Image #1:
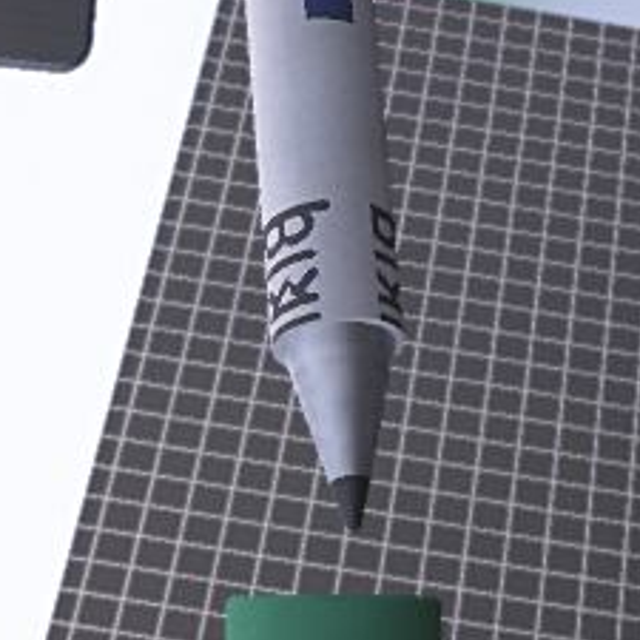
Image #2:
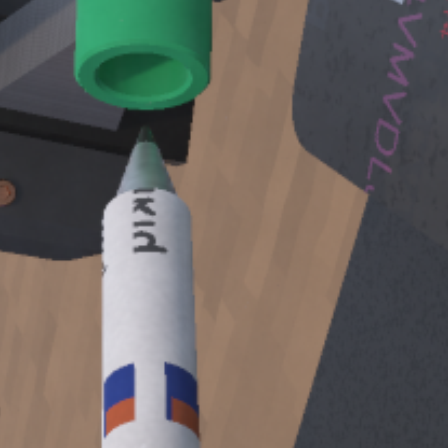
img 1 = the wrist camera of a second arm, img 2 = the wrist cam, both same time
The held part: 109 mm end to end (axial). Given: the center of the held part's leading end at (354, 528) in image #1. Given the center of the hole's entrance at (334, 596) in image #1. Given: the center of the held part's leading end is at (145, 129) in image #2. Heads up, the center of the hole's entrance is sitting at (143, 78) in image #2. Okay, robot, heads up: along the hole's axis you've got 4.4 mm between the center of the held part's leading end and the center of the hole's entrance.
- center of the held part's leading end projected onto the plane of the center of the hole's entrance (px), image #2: (146, 92)
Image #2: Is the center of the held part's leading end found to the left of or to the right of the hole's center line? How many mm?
right, 0.4 mm
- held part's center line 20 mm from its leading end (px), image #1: (330, 250)
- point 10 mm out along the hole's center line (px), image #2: (141, 162)
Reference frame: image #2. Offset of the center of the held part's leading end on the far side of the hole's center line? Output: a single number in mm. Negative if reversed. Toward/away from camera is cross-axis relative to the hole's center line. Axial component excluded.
3.1
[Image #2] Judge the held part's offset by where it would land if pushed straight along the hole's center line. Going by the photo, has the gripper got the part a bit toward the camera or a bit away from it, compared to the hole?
A bit away from the camera, 3.1 mm.
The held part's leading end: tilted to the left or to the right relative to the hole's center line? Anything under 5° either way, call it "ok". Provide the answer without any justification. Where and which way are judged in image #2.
ok
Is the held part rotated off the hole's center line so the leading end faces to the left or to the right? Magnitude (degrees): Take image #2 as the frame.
left, 1°
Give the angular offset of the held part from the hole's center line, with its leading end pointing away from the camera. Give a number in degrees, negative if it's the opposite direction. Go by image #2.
17
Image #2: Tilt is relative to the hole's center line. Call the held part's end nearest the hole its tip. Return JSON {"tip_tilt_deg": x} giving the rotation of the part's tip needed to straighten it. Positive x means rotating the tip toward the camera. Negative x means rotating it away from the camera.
{"tip_tilt_deg": 17}
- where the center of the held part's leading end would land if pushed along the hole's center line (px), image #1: (354, 595)
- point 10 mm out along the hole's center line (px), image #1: (333, 446)
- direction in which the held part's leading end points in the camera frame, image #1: [0.09, 0.97, -0.24]
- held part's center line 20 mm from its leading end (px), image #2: (148, 270)
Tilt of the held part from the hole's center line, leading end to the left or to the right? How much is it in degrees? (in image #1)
right, 4°
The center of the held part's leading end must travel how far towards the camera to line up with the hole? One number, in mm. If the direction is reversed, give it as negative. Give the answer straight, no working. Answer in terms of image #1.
-2.9
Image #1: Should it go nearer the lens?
No
